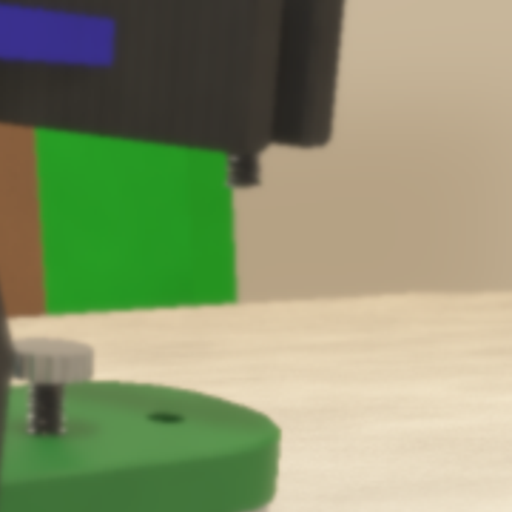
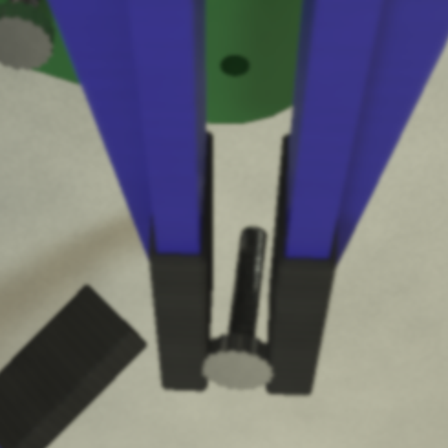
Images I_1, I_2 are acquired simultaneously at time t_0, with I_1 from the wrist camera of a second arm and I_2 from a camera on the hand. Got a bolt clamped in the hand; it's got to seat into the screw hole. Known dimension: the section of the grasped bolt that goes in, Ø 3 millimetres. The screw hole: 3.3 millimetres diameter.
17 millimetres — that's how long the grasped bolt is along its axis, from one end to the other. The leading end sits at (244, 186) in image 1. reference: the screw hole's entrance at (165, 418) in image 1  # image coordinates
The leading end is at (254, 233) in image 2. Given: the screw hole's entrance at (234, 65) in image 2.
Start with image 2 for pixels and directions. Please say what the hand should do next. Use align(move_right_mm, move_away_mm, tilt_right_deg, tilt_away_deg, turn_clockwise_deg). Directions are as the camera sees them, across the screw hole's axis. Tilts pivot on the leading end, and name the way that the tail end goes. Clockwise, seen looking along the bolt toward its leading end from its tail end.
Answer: align(-2.9, -4.3, 4, 4, 0)

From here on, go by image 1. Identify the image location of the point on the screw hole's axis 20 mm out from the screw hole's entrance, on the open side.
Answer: (179, 167)

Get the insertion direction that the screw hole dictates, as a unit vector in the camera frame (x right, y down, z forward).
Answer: [-0.06, 0.94, 0.34]

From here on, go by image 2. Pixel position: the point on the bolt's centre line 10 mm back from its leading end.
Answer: (244, 311)

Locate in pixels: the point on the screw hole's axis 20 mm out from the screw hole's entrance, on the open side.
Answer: (226, 217)

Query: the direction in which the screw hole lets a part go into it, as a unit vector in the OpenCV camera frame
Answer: [0.06, -0.92, 0.40]

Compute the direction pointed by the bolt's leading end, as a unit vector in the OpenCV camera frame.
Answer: [0.13, -0.88, 0.46]

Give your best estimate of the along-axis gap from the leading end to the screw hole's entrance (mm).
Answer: 18.9

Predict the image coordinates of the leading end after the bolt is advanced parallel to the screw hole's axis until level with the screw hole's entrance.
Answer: (259, 94)

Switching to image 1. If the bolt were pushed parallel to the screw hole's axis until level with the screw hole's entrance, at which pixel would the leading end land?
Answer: (228, 420)
